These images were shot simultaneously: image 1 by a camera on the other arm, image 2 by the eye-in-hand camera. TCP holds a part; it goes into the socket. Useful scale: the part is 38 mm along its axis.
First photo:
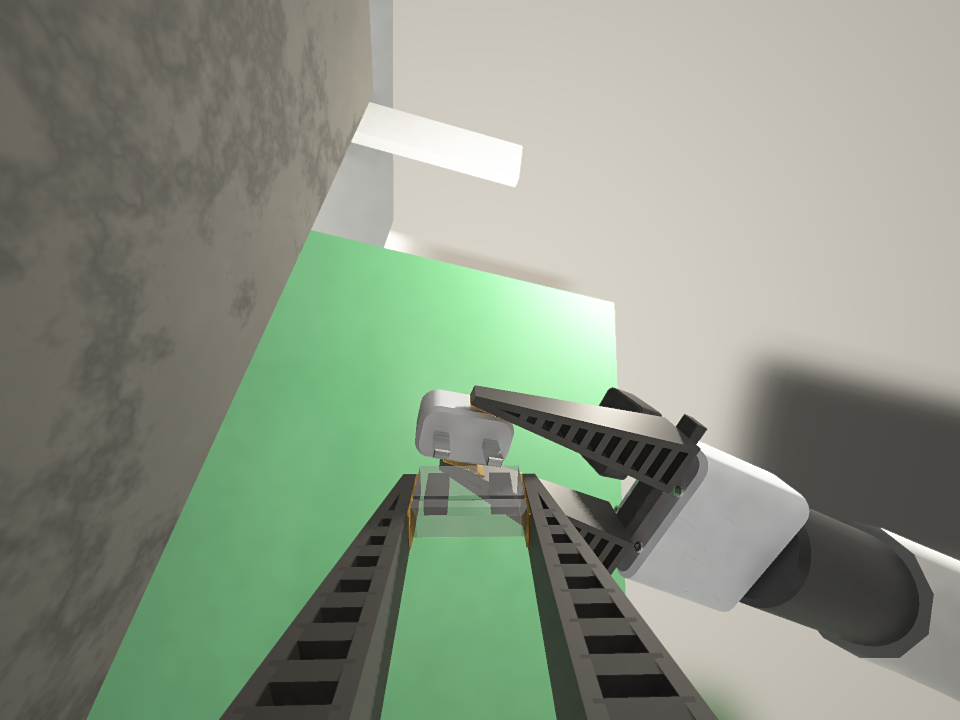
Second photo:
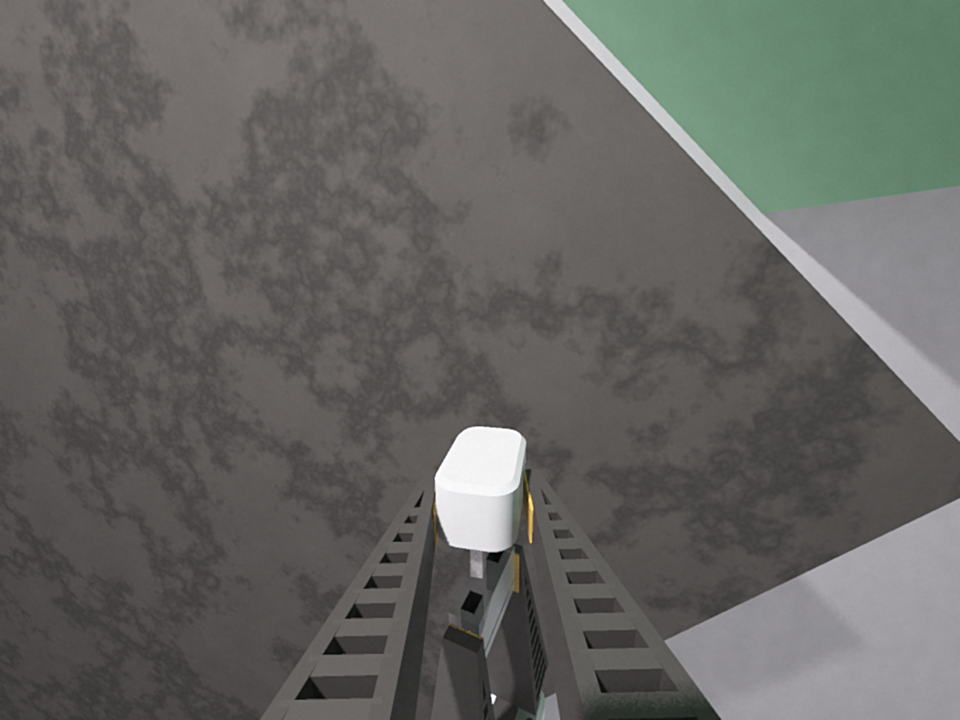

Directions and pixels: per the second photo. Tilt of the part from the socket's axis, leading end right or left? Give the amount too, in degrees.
Left, 1.9 degrees
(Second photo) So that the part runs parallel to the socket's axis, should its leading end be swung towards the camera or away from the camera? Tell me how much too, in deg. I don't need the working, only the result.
Away, 4.9 degrees
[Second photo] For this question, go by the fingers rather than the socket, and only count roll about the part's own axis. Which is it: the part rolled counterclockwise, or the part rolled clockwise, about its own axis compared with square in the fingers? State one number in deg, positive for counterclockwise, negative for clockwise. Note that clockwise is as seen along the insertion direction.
-11.3
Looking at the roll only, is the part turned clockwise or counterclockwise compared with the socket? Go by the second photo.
Counterclockwise
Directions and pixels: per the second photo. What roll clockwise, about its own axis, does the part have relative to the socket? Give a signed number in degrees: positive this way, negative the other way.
-13.1
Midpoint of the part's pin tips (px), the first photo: [468, 458]
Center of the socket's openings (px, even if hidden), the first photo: [469, 479]
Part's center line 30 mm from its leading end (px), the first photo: [463, 423]
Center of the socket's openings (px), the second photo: [484, 576]
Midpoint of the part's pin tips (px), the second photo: [484, 547]
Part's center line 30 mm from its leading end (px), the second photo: [484, 473]
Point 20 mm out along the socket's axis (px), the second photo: [483, 533]
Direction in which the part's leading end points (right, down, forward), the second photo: [0.00, 0.97, 0.24]
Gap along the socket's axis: 13 mm
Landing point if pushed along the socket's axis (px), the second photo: [485, 575]
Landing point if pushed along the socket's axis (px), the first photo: [468, 479]
